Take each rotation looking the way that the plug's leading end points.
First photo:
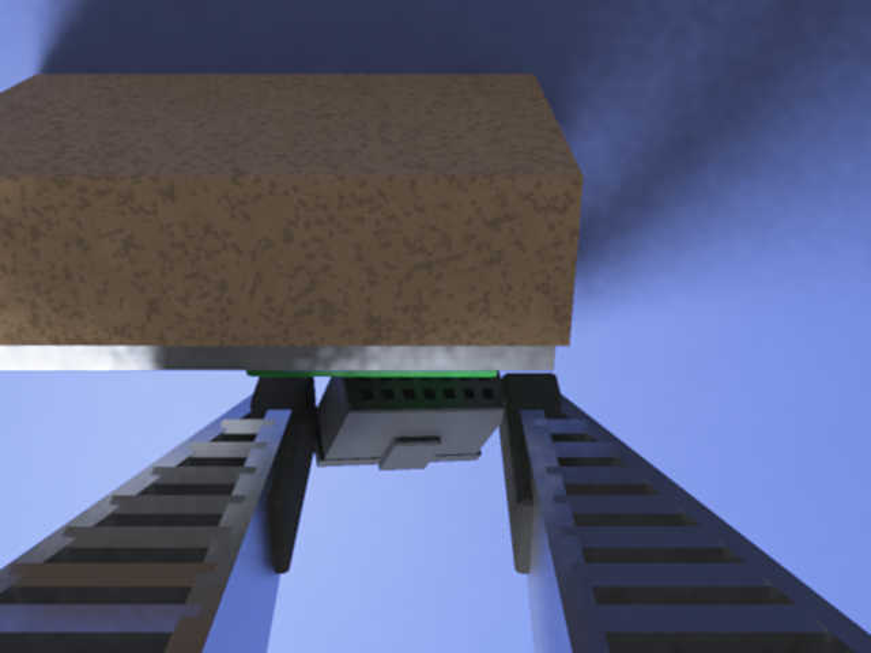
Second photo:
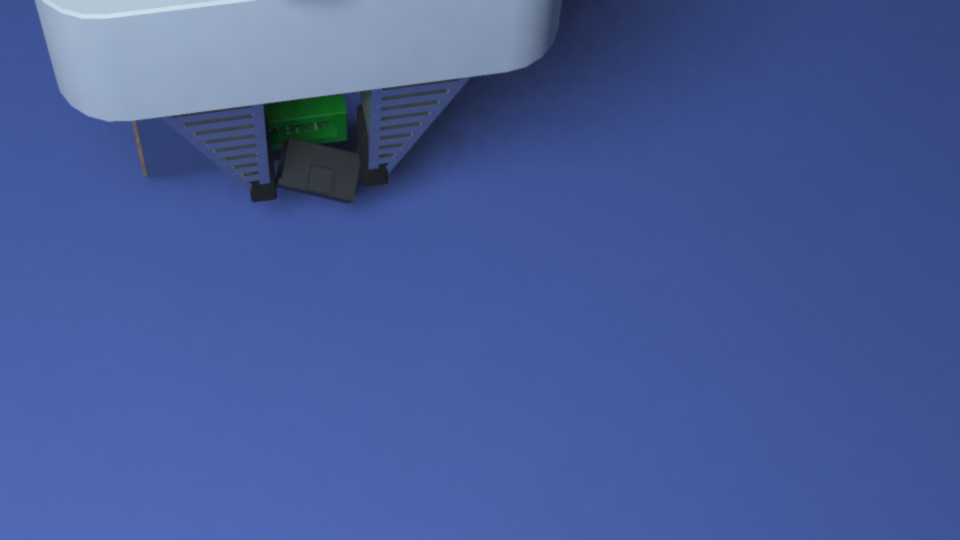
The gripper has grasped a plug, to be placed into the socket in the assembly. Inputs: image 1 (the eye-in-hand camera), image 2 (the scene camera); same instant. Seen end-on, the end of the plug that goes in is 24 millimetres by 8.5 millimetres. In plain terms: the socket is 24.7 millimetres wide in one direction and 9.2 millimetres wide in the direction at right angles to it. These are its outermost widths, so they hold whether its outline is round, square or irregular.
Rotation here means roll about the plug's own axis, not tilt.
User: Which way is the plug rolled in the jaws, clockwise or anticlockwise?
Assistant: Clockwise
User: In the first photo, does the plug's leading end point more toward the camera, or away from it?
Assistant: Toward
